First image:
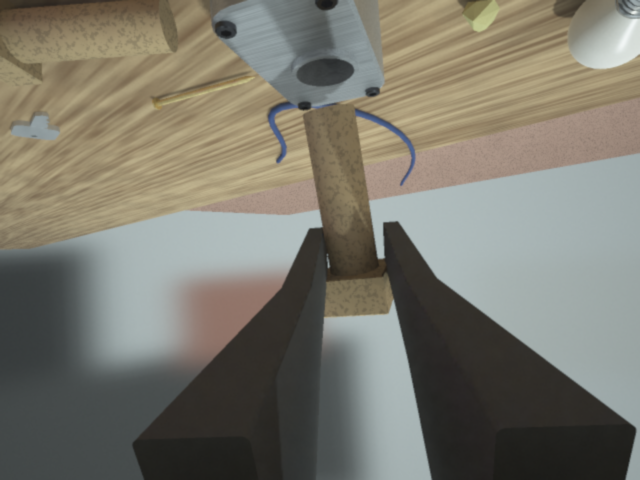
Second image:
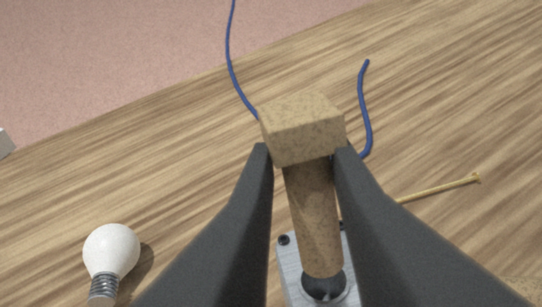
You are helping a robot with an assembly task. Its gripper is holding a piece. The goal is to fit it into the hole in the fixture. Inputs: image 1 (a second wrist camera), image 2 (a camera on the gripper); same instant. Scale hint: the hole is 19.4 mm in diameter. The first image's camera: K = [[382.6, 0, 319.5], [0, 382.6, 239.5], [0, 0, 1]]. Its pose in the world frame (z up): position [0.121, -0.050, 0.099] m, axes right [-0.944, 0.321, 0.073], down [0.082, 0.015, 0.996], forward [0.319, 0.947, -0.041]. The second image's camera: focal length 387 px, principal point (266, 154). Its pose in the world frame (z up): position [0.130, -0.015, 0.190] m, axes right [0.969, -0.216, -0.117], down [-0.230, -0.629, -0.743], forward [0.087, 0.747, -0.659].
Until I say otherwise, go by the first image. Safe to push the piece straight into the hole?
Not yet. Tilt the piece's back end 5° left and 12° towards the camera, pivoting on its leading end. Move the piece 0.7 mm towards the camera. Then push it straight in.
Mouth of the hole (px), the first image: (325, 73)
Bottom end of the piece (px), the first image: (328, 110)
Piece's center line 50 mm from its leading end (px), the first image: (352, 255)
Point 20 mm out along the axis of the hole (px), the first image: (329, 132)
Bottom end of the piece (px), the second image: (322, 261)
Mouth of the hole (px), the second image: (323, 279)
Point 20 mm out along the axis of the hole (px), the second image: (322, 252)
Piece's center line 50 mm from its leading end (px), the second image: (304, 156)
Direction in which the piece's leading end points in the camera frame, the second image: [0.19, 0.86, 0.48]
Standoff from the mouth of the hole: 12.3 mm
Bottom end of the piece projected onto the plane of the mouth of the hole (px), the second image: (323, 277)
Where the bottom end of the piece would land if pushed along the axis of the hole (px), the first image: (325, 74)
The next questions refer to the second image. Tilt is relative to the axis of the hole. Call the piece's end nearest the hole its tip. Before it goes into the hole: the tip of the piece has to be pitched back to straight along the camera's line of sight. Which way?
Away from the lens
